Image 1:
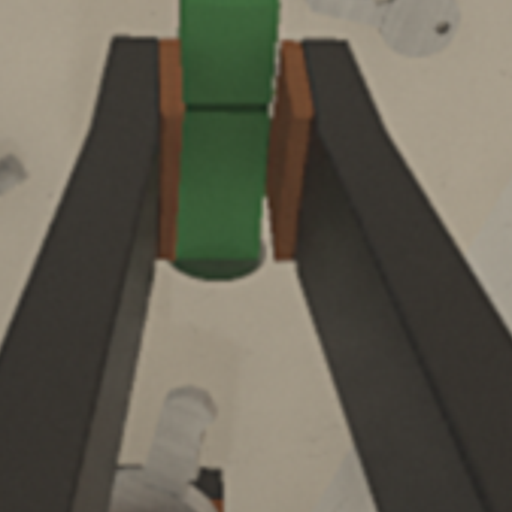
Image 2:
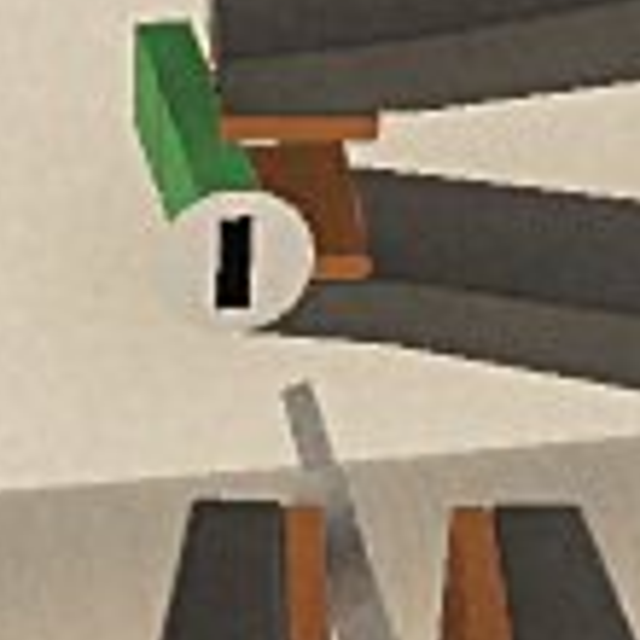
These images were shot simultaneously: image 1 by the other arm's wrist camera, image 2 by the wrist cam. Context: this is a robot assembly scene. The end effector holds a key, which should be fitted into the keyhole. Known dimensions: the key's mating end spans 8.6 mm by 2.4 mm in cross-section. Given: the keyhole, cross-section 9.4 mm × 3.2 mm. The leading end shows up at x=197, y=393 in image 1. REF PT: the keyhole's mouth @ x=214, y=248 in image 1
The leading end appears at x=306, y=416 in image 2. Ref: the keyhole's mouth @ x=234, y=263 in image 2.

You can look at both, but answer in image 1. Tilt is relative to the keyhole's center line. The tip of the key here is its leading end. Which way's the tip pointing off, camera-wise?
Toward the camera.
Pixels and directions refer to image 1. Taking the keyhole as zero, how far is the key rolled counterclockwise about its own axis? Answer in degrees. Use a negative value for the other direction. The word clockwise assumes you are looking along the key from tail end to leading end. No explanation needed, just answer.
18
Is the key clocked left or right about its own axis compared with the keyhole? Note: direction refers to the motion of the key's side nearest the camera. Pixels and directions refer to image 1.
left
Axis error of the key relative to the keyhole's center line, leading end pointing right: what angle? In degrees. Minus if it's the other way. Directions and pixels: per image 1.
10
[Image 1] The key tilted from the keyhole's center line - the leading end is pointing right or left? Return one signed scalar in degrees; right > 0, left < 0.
10
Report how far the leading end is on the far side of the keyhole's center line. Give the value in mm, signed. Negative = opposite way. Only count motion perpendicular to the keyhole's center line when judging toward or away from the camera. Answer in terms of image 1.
-0.7
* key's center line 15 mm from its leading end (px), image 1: x=177, y=454
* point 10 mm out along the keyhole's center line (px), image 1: x=210, y=303
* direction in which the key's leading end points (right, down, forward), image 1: [0.18, -0.79, -0.58]
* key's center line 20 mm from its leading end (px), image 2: x=339, y=531
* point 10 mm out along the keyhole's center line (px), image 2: x=256, y=320
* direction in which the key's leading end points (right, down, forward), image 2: [-0.09, -0.48, 0.87]
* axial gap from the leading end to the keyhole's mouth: 27.0 mm
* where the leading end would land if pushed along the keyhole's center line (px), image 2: x=241, y=250
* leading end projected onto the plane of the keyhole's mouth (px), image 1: x=205, y=250
